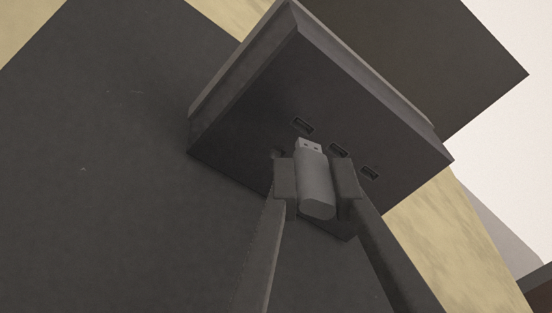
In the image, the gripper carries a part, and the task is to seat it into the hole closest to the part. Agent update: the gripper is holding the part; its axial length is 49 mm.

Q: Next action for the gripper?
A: Tilt the part's back end 3 degrees right and 6 degrees away from the camera, pivoting on its tip. Turn it 17 degrees clockwise, as seen from its back end. Shift the part 4.5 mm towards the camera. Then guide it straight in.
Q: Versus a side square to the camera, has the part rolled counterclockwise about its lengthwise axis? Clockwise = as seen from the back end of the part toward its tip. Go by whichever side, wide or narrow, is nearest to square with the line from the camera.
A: No
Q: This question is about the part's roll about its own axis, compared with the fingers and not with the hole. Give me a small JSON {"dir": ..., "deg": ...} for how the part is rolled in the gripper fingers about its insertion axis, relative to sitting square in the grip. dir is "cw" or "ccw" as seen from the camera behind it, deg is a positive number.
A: {"dir": "cw", "deg": 23}
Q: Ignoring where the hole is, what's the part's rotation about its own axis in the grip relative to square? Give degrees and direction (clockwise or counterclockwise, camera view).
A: 23° clockwise
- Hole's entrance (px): (302, 126)
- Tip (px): (307, 144)
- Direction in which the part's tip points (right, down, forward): [0.00, -0.52, 0.85]
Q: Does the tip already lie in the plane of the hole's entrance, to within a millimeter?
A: No
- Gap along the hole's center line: 9.5 mm
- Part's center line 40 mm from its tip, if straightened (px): (323, 201)
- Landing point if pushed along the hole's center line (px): (304, 133)
